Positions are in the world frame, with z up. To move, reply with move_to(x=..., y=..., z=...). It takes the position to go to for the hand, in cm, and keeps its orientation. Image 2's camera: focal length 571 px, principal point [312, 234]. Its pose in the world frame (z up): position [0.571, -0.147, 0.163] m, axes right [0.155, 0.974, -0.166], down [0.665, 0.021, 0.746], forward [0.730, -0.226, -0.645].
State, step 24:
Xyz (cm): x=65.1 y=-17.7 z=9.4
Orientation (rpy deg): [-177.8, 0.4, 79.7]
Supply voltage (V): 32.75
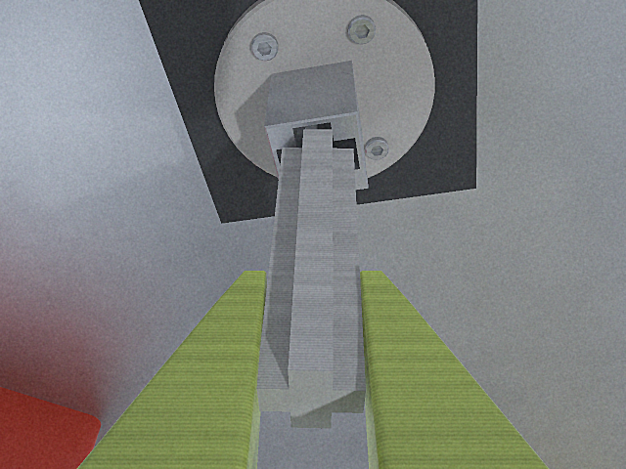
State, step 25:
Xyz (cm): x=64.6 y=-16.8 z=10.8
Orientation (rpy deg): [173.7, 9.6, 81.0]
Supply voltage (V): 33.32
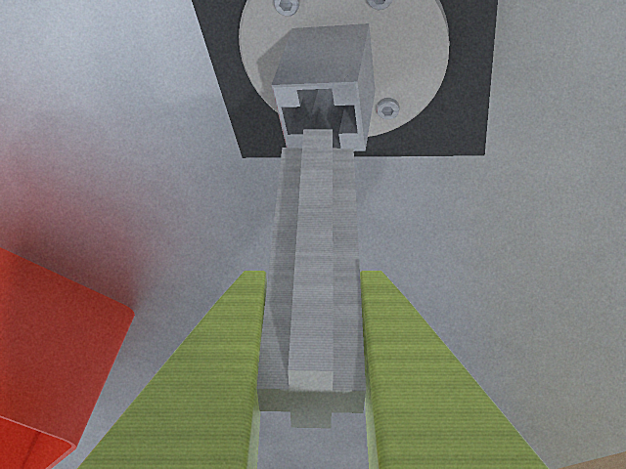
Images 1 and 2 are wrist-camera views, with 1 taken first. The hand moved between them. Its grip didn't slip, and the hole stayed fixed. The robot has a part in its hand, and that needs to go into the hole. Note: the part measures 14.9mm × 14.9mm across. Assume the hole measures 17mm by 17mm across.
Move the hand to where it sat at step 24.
move_to(x=65.1, y=-17.7, z=9.4)

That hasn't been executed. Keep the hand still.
move_to(x=64.6, y=-16.8, z=10.8)
